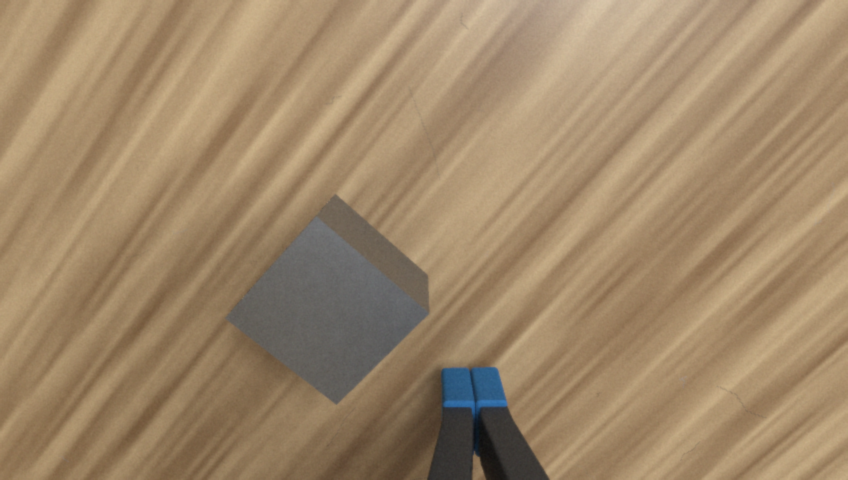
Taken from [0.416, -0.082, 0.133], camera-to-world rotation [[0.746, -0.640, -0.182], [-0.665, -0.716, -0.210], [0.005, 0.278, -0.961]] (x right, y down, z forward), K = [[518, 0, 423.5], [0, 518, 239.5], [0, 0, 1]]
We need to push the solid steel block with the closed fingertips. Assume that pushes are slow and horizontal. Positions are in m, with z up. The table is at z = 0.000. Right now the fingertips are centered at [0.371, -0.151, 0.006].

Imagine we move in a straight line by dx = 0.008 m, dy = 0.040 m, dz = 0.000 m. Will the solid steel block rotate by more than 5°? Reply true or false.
true

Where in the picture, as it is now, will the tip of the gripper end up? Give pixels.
[395, 275]

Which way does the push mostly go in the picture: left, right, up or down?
up

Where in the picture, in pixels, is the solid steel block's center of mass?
[335, 294]

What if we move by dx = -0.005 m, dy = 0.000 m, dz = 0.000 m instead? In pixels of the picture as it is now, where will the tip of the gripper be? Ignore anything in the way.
[454, 404]

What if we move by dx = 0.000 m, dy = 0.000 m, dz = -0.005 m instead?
[467, 382]

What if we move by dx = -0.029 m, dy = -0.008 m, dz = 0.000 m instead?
[411, 468]

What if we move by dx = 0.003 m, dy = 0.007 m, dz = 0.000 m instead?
[462, 370]
